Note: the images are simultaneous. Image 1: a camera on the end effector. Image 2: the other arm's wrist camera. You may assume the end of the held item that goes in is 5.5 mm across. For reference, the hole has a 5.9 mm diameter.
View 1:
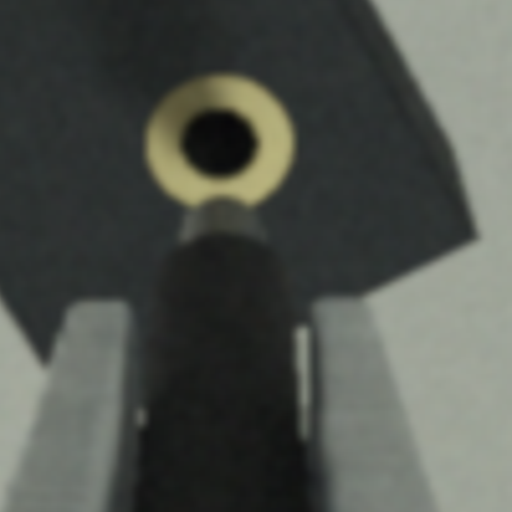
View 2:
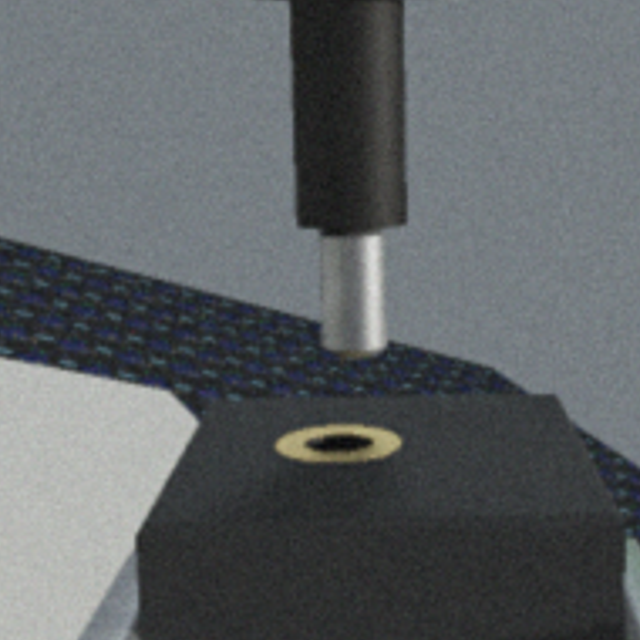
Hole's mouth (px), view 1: [219, 143]
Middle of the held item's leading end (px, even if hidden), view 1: [222, 226]
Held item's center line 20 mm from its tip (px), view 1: [222, 365]
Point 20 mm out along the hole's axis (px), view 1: [218, 263]
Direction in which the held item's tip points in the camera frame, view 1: [-0.04, -0.32, 0.95]
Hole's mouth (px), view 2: [338, 443]
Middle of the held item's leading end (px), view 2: [354, 353]
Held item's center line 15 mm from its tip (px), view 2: [350, 175]
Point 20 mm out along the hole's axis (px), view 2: [332, 203]
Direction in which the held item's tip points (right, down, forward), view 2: [0.01, 0.98, 0.19]
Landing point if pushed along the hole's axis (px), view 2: [356, 433]
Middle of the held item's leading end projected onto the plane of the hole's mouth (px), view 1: [223, 186]
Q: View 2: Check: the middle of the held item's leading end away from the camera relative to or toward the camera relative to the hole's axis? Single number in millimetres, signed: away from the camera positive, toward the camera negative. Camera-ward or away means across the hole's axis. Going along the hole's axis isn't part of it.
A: 3.0
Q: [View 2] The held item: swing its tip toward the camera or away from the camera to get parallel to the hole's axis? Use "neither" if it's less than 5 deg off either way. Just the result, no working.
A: neither
